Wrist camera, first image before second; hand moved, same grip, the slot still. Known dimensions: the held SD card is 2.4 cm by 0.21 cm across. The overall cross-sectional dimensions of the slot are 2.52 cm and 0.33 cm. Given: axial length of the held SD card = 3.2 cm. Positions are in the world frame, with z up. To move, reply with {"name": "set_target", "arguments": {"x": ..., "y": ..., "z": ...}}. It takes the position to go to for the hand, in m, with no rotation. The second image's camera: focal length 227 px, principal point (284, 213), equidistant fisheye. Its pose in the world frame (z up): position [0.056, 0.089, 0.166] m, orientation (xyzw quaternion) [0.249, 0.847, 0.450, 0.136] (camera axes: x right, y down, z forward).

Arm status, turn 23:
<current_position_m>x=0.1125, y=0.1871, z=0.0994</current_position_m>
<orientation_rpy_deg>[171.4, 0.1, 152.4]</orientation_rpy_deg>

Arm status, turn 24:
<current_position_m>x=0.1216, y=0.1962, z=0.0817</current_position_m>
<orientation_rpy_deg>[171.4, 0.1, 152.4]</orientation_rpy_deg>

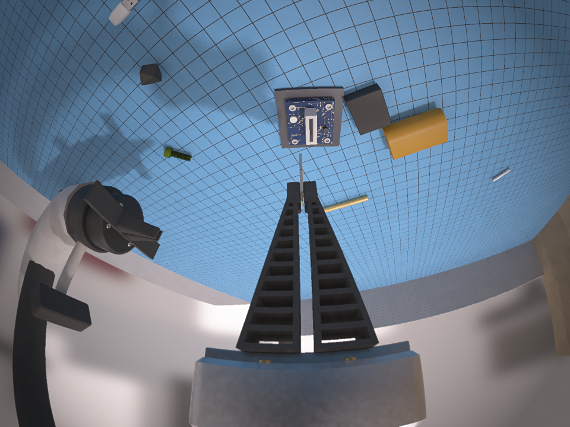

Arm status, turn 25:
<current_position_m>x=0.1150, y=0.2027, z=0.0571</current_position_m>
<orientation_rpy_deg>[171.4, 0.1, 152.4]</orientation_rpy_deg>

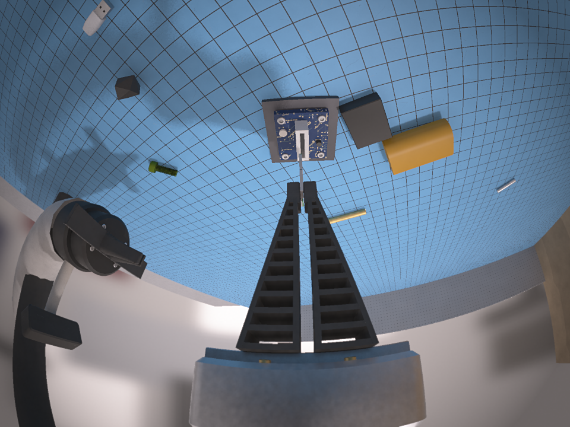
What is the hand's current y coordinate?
0.2027
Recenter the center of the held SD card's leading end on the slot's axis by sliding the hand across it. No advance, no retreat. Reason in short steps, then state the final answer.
Now at x=0.1150, y=0.2027, z=0.0571
Move by x=-0.0051, y=-0.0053, z=0.0000
x: 0.1150 - 0.0051 = 0.1099
y: 0.2027 - 0.0053 = 0.1974
z: 0.0571 + 0.0000 = 0.0571
Answer: {"name": "set_target", "arguments": {"x": 0.1099, "y": 0.1974, "z": 0.0571}}
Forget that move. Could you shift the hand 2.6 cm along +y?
{"name": "set_target", "arguments": {"x": 0.1150, "y": 0.2287, "z": 0.0571}}
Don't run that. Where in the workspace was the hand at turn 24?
x=0.1216, y=0.1962, z=0.0817
